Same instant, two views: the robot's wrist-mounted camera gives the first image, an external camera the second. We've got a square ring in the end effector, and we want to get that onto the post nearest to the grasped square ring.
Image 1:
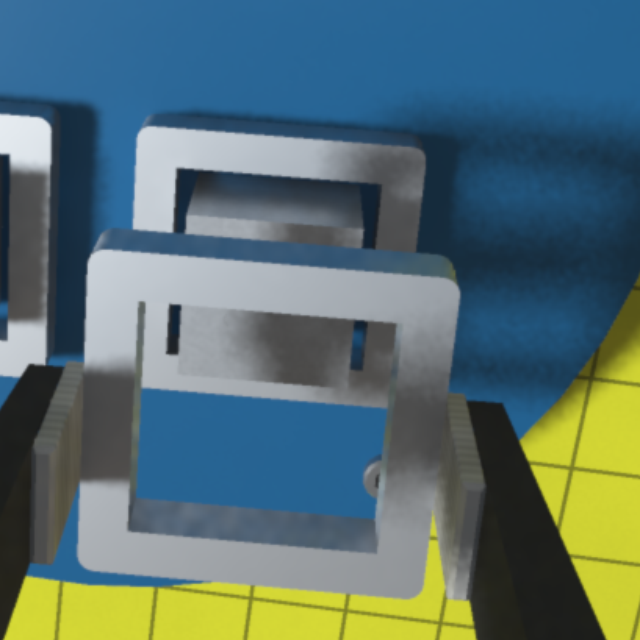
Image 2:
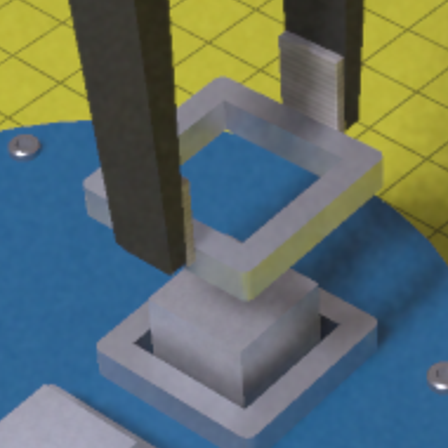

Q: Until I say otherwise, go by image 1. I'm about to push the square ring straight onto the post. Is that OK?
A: Yes. It's lined up and straight, so slide it straight on.
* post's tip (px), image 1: (268, 303)
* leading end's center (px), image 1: (263, 400)
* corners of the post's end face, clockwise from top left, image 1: (186, 214), (363, 229), (347, 389), (177, 374)
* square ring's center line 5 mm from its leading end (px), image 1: (261, 424)
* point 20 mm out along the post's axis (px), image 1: (261, 380)
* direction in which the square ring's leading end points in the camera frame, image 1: [0.05, -0.29, 0.96]
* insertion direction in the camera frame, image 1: [0.05, -0.30, 0.95]
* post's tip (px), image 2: (233, 291)
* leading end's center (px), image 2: (234, 199)
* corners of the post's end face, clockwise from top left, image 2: (147, 299), (226, 233), (318, 283), (240, 352)
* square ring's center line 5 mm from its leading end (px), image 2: (232, 175)
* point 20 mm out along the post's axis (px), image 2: (226, 203)
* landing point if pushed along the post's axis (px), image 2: (241, 294)
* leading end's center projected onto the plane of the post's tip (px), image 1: (271, 316)
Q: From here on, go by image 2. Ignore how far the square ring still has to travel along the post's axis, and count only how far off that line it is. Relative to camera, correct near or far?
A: Far
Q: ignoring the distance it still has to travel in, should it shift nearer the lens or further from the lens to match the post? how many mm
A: further from the lens, 0.8 mm
